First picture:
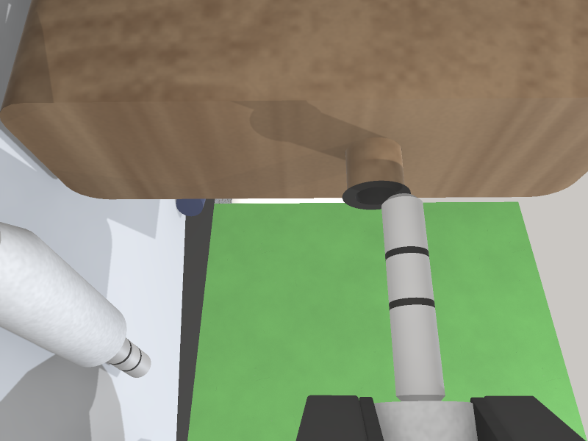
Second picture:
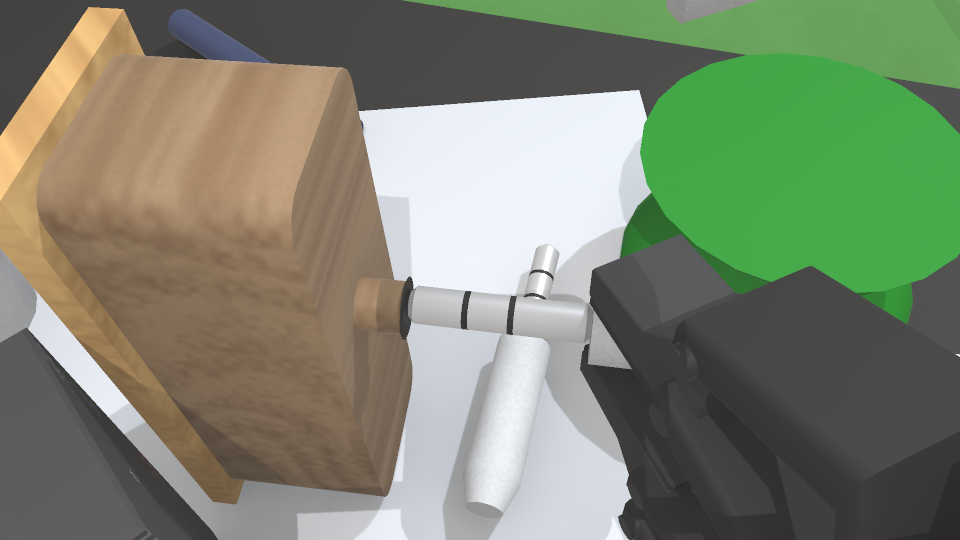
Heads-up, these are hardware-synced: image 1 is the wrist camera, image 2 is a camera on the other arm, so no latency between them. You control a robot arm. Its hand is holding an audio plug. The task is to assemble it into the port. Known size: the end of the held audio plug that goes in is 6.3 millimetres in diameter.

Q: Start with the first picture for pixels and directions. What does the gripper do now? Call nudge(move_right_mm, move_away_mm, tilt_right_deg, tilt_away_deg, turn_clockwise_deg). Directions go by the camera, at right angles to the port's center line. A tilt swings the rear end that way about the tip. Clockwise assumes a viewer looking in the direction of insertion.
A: nudge(-3.9, 0.7, 0, 1, 0)
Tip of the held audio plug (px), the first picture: [401, 199]
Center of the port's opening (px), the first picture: [376, 195]
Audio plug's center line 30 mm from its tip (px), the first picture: [421, 403]
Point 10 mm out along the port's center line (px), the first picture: [380, 255]
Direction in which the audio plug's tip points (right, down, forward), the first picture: [0.00, -0.92, 0.40]
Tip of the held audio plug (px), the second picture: [410, 303]
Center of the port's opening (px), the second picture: [406, 308]
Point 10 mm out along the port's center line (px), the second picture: [464, 313]
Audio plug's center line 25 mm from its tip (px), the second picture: [561, 320]
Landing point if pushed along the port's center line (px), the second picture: [402, 303]
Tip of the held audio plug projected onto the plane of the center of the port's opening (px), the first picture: [400, 191]

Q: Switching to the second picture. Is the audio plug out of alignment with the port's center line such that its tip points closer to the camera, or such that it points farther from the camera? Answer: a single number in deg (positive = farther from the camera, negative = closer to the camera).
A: 1

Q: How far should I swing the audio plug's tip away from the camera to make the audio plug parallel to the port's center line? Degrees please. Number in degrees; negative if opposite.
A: -1

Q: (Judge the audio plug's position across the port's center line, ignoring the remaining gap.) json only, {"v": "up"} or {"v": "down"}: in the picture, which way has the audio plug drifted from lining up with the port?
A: {"v": "up"}
